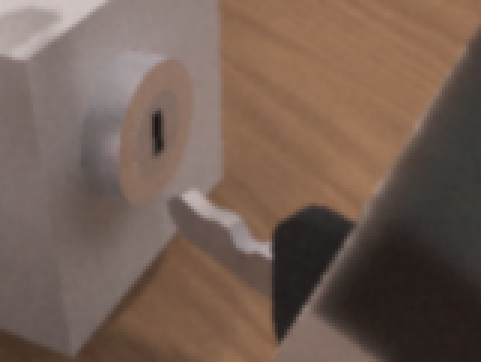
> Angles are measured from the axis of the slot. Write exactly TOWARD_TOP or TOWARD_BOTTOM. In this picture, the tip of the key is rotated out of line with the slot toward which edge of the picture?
TOWARD_TOP
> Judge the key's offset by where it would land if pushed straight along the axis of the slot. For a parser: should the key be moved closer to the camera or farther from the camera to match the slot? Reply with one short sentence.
It should be moved farther from the camera.
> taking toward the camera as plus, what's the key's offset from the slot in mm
+8.2 mm
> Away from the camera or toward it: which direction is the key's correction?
Away from the camera.
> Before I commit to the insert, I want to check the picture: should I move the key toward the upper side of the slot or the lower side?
Move it toward the upper side in the picture.
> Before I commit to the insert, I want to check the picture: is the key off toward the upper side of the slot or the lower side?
It's off toward the lower side in the picture.
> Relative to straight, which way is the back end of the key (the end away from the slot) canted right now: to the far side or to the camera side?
Camera side
